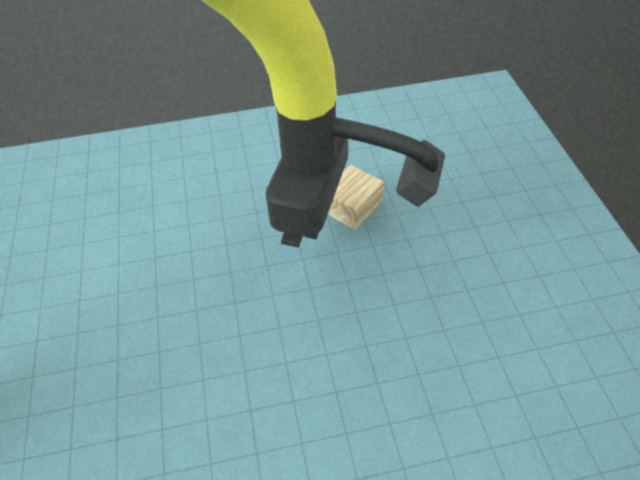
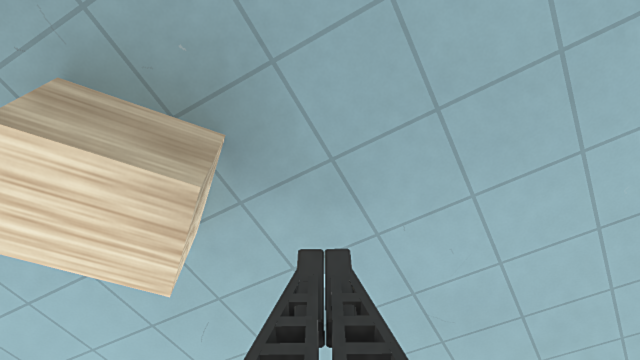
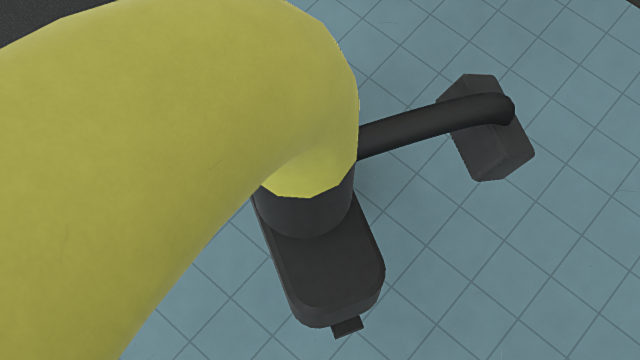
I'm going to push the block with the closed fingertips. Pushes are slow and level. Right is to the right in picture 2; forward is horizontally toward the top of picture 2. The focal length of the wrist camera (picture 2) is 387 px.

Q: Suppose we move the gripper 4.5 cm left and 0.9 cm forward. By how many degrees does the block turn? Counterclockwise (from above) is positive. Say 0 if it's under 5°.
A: -13

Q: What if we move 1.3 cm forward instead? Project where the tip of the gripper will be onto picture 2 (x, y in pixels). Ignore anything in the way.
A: (324, 228)

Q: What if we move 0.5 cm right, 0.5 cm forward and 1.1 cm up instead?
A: (344, 276)
